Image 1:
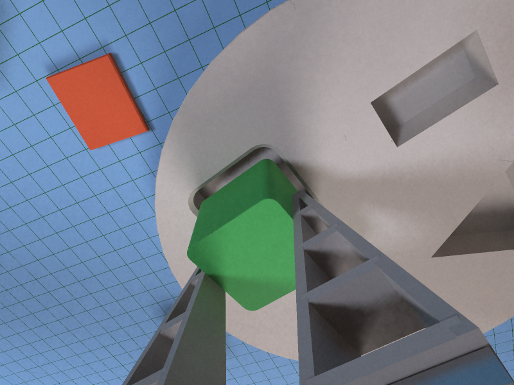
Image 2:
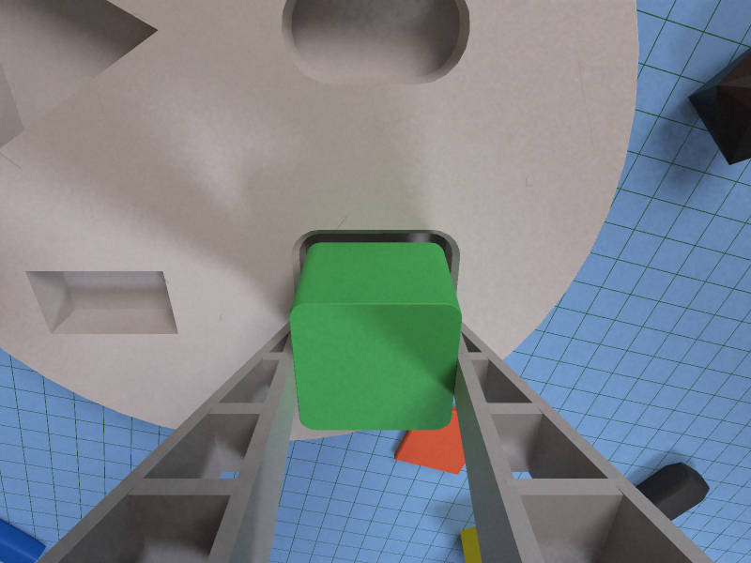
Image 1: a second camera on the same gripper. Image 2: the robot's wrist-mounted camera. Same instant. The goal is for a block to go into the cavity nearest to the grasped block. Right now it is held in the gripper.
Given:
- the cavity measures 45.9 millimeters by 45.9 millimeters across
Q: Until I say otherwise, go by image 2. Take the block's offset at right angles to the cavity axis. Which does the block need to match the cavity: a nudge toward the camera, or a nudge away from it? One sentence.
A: It needs a nudge away from the camera.
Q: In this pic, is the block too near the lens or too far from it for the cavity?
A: Too near
